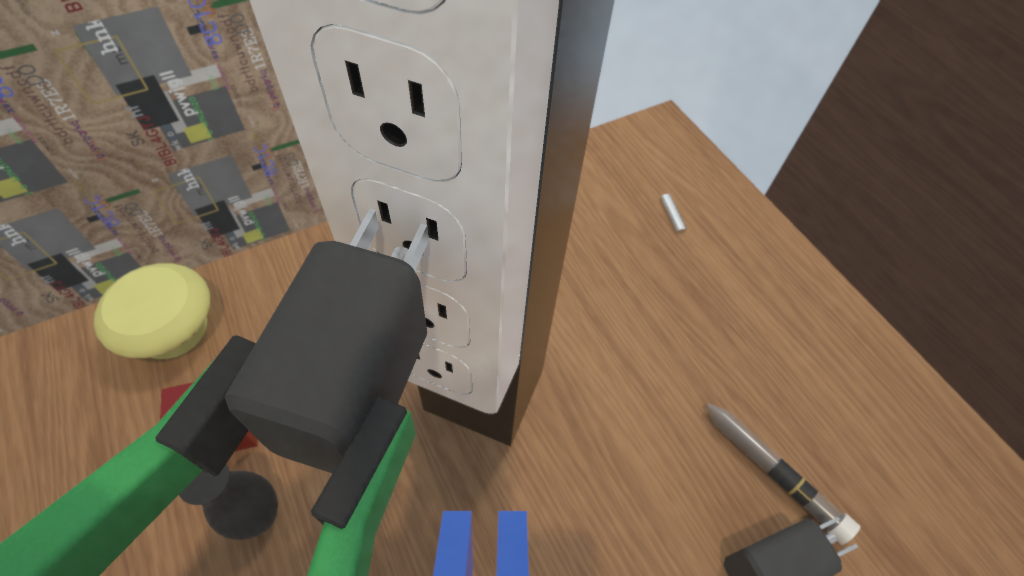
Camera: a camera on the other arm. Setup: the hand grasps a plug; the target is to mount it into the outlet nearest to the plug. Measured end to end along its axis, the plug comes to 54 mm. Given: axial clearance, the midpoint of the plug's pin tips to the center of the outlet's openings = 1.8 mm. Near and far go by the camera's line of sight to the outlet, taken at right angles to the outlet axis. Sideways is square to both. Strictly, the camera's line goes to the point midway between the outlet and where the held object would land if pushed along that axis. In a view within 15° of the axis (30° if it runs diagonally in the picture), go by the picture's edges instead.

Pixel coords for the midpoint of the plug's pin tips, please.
x=402, y=237
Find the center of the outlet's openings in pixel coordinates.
x=410, y=234
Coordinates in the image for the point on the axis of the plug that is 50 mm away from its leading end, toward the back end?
x=307, y=429
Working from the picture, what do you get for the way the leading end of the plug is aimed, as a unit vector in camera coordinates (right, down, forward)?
[0.28, -0.81, 0.52]
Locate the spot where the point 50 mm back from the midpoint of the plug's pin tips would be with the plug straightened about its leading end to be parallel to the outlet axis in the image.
x=282, y=419
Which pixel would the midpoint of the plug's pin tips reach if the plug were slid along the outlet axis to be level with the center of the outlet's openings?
x=405, y=231
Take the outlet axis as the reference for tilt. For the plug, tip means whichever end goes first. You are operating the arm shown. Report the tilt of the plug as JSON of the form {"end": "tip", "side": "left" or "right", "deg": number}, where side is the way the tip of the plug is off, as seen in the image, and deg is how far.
{"end": "tip", "side": "left", "deg": 6}
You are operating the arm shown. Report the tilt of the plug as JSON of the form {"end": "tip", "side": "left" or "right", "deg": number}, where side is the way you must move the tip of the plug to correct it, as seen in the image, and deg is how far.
{"end": "tip", "side": "right", "deg": 6}
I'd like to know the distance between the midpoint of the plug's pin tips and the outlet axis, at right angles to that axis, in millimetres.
1.3 mm
